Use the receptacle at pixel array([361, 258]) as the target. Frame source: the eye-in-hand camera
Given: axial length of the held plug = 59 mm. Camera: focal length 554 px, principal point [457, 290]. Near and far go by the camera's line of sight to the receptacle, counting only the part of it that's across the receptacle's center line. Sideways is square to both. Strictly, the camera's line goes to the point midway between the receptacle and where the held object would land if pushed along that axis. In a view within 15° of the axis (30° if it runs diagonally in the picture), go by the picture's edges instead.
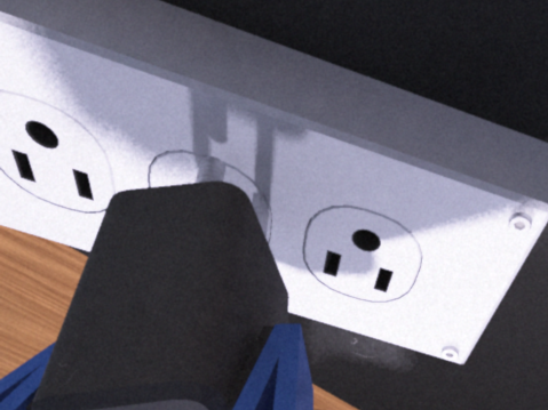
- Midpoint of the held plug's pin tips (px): [223, 186]
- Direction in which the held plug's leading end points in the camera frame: [-0.13, -0.77, 0.62]
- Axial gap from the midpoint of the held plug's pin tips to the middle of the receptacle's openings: 2.6 mm
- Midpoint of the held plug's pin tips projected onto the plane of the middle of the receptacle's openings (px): [228, 179]
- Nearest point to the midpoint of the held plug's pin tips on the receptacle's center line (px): [358, 265]
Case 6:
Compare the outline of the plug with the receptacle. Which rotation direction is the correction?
Clockwise
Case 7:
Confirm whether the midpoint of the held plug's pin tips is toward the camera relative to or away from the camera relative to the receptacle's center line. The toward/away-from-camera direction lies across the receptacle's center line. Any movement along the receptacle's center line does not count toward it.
Toward
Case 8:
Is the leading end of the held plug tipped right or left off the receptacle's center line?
Left
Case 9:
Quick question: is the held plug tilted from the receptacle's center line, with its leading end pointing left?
Yes
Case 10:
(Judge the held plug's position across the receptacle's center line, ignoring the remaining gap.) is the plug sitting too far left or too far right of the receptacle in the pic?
too far left
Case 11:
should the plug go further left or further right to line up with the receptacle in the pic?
further right
